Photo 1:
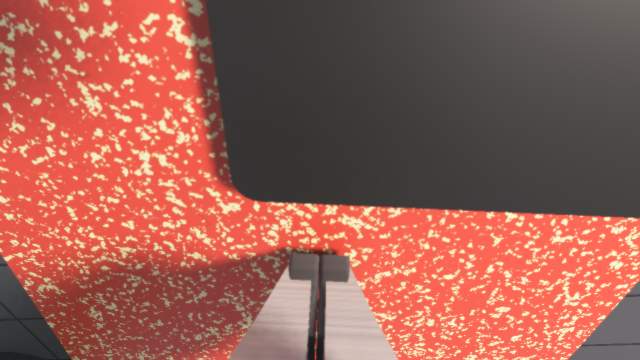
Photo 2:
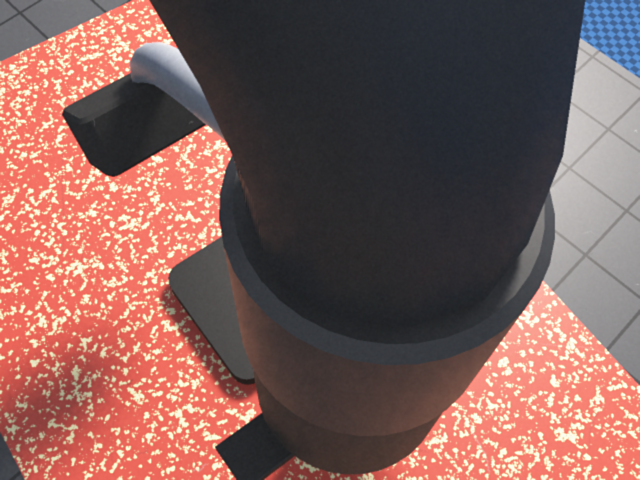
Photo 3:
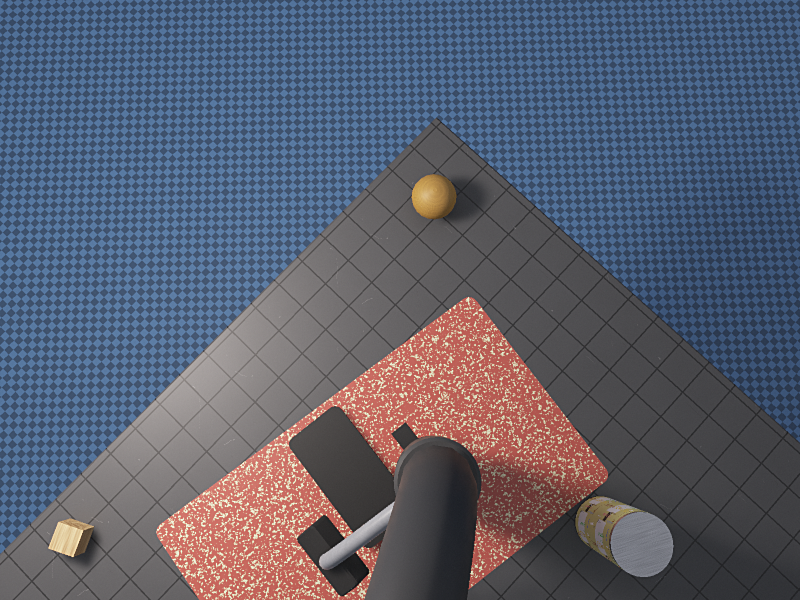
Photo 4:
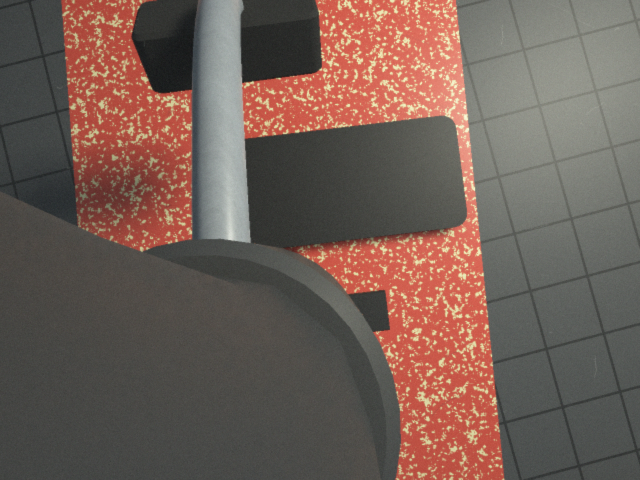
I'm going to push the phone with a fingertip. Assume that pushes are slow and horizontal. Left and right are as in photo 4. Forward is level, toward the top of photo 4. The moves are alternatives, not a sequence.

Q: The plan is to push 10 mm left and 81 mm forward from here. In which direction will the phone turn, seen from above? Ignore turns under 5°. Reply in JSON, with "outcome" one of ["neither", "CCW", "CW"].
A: {"outcome": "CW"}

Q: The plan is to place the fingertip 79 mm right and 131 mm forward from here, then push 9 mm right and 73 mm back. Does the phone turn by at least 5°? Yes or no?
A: Yes

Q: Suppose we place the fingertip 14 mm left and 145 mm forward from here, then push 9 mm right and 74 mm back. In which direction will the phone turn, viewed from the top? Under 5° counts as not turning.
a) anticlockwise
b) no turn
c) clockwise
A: a

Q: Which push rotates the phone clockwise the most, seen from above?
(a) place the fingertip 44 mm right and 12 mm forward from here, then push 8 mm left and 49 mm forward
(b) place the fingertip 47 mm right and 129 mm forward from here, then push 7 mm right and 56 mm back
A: (b)

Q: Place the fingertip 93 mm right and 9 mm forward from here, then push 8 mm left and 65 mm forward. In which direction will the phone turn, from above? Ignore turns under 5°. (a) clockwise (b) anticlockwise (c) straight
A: b

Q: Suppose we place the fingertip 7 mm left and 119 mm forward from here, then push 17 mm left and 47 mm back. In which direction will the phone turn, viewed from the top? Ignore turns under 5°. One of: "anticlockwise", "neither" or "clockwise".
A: anticlockwise

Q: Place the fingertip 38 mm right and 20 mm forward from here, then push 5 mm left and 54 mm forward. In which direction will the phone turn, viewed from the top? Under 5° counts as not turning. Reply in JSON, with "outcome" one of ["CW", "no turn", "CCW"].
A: {"outcome": "no turn"}

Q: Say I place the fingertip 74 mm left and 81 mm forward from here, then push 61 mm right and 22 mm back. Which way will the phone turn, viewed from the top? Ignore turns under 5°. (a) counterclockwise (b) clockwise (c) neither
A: a

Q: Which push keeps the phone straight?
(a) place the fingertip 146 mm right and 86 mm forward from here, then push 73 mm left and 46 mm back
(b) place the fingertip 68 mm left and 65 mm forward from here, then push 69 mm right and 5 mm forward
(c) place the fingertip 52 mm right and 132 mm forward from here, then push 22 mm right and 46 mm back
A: (b)

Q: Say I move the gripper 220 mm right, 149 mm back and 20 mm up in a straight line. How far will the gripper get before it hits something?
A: About 247 mm

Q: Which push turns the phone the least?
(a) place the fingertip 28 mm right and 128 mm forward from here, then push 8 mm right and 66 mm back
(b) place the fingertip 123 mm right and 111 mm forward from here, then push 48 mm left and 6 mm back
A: (a)

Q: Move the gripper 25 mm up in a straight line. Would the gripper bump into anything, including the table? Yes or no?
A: No

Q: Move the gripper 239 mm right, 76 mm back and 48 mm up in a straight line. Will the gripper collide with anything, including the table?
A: No.
